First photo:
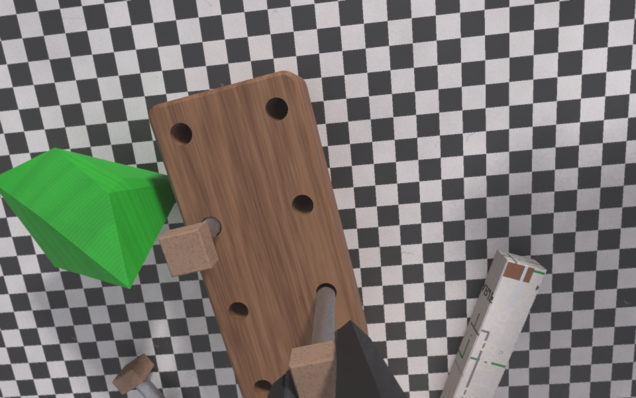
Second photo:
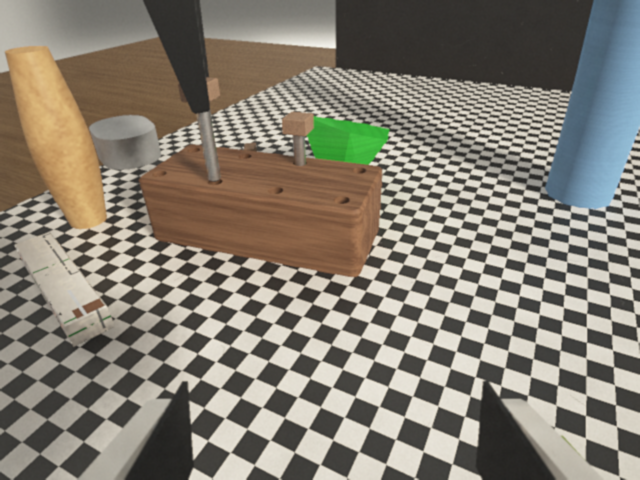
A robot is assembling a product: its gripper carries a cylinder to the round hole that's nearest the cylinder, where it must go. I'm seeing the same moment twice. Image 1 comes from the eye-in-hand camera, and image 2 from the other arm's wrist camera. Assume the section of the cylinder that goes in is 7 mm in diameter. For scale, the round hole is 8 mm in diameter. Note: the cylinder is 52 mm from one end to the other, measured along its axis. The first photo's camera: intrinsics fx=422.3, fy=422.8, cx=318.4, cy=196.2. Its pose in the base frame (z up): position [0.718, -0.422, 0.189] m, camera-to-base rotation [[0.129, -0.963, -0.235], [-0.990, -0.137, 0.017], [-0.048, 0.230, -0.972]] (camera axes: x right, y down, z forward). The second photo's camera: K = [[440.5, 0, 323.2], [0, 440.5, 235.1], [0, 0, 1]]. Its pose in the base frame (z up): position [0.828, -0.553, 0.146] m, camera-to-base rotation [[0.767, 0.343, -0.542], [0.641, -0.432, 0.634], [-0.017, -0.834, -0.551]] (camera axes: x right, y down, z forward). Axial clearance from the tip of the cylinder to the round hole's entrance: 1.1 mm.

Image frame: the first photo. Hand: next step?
It's lined up and straight, so push it straight in.

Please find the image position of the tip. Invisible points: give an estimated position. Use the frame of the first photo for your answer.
x=326, y=293

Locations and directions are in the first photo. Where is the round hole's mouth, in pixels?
x=326, y=292

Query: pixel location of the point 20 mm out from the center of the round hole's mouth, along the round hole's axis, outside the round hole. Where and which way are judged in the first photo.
x=324, y=319

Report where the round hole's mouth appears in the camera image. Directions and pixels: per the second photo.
x=215, y=181

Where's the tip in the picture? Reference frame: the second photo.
x=214, y=180

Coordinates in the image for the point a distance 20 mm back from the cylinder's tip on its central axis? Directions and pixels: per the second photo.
x=208, y=144

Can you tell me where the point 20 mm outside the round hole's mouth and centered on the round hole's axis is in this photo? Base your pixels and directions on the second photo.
x=209, y=146

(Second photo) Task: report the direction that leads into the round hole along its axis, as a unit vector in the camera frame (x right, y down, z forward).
[0.02, 0.83, 0.55]

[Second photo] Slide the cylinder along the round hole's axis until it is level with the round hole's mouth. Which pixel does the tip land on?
x=215, y=181

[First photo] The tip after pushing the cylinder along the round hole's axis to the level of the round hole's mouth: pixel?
x=326, y=292
